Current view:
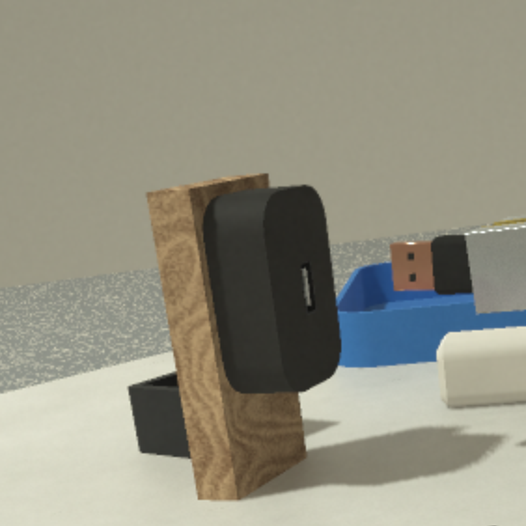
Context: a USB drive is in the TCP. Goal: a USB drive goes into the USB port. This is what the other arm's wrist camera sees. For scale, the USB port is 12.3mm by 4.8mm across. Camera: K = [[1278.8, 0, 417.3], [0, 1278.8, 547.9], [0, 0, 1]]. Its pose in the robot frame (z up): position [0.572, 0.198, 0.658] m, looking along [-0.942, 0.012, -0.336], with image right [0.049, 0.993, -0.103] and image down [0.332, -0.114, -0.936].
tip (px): [395, 266]
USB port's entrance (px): [308, 287]
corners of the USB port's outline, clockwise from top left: [300, 264], [309, 261], [315, 309], [307, 313]
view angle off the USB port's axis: 62 degrees
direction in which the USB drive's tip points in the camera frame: [-0.92, -0.06, 0.39]
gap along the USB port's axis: 18.4 mm
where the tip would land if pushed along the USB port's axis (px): [332, 269]
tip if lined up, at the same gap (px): [373, 284]
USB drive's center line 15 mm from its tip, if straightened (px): [448, 263]

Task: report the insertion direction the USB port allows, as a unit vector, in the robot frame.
[-0.43, -0.90, 0.00]

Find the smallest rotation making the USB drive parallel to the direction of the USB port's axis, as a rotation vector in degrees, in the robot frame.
[1, -1, 0]

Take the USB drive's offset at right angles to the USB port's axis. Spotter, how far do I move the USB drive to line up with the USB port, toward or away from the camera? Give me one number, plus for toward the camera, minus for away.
+14.0 mm

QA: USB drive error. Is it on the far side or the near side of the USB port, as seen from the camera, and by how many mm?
Far side, 14.0 mm

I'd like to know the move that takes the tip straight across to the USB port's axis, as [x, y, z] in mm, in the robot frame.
[13.0, -6.2, -2.3]

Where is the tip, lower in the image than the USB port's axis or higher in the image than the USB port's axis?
higher

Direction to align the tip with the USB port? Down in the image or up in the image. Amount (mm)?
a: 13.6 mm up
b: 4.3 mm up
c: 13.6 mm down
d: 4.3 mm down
d

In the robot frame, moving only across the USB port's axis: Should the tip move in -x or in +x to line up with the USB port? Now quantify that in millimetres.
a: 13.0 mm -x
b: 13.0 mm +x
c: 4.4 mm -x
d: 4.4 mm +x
b
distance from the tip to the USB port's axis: 14.6 mm
